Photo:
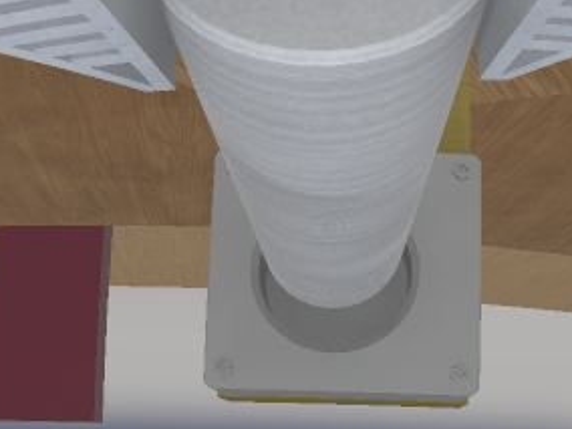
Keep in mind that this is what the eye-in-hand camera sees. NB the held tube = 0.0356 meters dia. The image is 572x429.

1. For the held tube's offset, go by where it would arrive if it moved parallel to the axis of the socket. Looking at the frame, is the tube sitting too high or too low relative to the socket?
Too high
